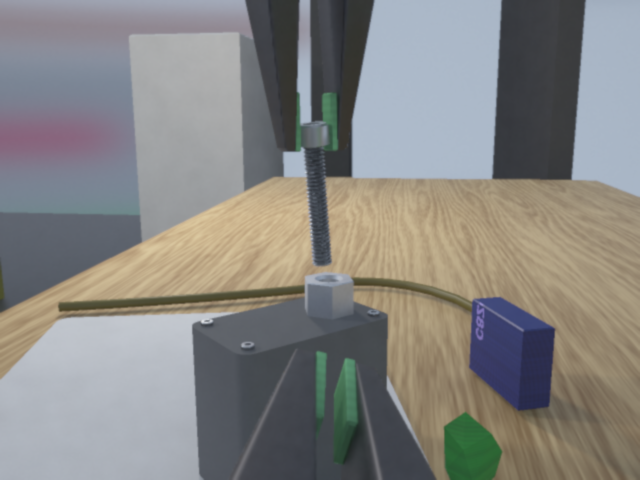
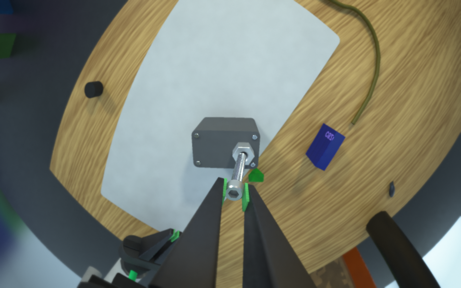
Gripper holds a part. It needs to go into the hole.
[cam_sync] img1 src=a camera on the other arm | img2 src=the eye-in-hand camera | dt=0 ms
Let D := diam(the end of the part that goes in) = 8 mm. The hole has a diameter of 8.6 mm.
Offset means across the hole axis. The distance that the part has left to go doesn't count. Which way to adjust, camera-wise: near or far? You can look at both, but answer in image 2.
Far.

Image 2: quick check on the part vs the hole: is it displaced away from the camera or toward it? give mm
toward the camera, 2 mm

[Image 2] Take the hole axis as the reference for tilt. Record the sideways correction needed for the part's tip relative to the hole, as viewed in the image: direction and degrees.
Left, 7°

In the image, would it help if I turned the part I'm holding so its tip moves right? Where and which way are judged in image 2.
No

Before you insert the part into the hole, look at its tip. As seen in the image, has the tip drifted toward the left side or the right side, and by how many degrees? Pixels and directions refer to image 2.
The right side, 7 degrees

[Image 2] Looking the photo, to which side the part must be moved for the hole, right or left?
Right

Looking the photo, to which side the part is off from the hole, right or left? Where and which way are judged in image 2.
Left
